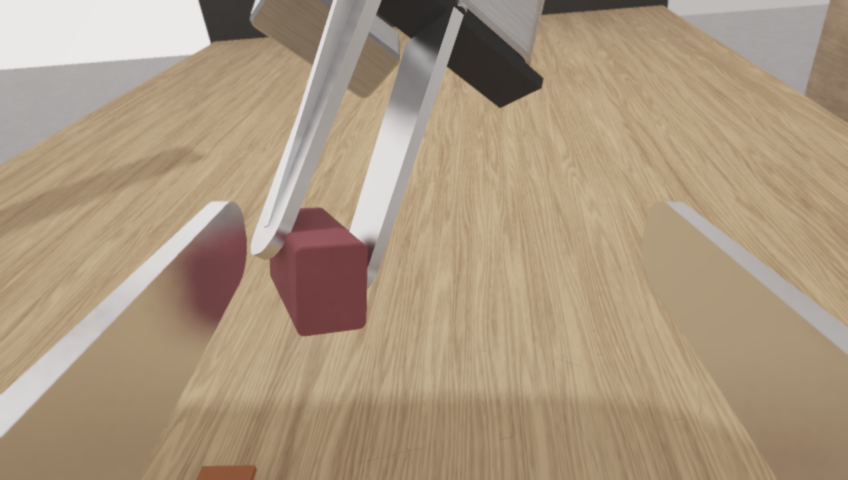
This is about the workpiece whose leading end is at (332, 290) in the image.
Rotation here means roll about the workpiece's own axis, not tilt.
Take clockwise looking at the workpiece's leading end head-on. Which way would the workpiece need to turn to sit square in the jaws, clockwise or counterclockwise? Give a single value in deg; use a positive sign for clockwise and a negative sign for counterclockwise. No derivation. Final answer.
30
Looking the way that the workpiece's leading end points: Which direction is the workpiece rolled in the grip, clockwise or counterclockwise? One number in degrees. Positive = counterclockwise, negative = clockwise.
-30
